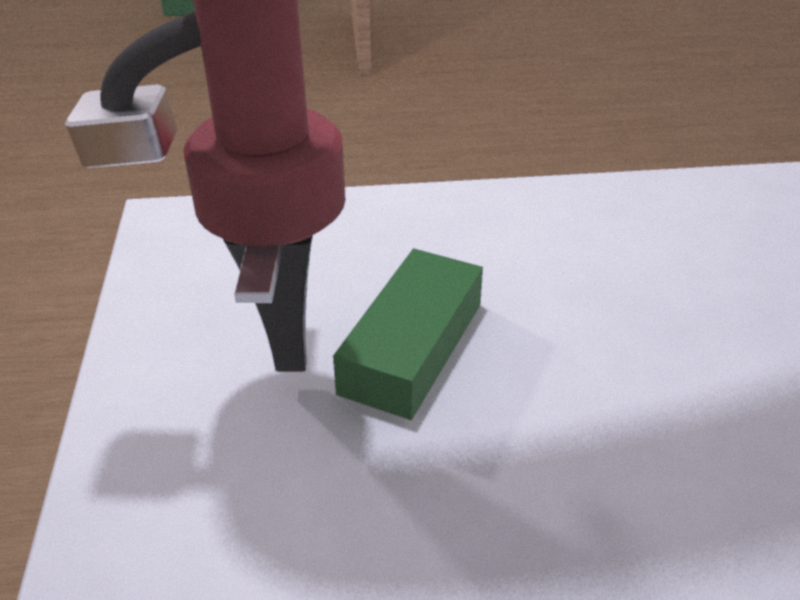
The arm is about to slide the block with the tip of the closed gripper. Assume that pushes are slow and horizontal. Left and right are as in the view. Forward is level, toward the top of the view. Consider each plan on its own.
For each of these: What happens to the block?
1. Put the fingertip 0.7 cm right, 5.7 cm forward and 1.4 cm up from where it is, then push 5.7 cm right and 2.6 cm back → It slides along with almost no turn.
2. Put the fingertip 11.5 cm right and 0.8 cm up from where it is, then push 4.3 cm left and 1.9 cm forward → It slides, and turns clockwise by about 15° (seen from above).
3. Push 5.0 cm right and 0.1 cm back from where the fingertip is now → It slides, and turns counterclockwise by about 20° (seen from above).
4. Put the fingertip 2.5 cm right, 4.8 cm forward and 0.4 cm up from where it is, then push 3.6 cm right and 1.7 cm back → It slides along with almost no turn.
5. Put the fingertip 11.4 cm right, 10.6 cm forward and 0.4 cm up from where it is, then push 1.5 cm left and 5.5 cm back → It slides, and turns clockwise by about 5° (seen from above).
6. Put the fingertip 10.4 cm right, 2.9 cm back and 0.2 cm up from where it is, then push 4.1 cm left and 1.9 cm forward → It slides, and turns clockwise by about 20° (seen from above).
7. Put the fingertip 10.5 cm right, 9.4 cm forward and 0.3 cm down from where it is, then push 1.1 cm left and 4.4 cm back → It slides, and turns clockwise by about 5° (seen from above).
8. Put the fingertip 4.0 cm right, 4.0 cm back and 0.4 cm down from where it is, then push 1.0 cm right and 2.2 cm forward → It slides along with almost no turn.
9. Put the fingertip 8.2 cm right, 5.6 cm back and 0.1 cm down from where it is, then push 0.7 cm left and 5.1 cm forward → It slides, and turns clockwise by about 15° (seen from above).
